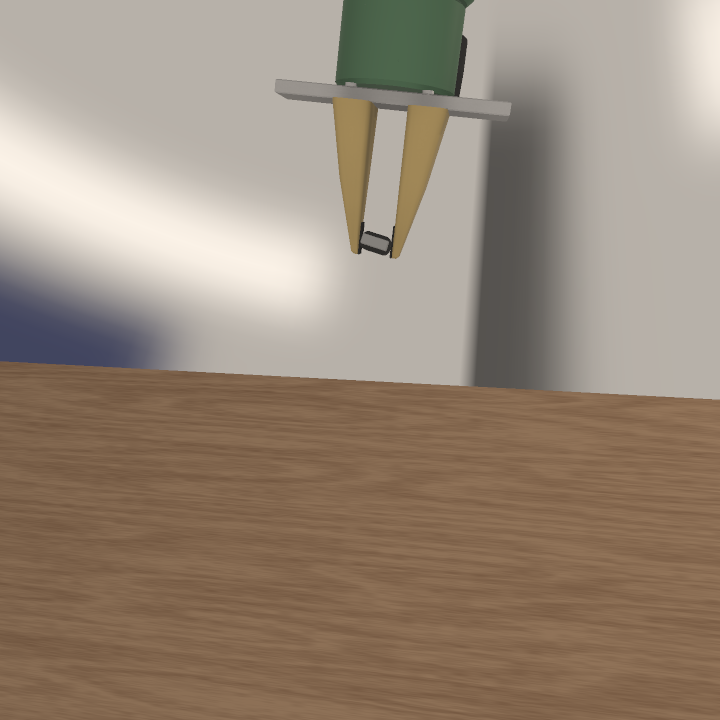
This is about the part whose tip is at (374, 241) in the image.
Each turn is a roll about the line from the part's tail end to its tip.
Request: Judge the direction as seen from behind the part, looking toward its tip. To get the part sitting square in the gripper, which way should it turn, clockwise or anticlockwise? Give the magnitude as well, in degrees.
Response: 11° clockwise
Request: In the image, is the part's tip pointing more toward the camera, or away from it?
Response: toward
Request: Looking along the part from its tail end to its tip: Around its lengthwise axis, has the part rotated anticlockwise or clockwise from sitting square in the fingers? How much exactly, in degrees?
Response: 11° anticlockwise
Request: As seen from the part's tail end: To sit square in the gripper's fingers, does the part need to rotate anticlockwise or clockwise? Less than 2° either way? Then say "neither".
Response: clockwise
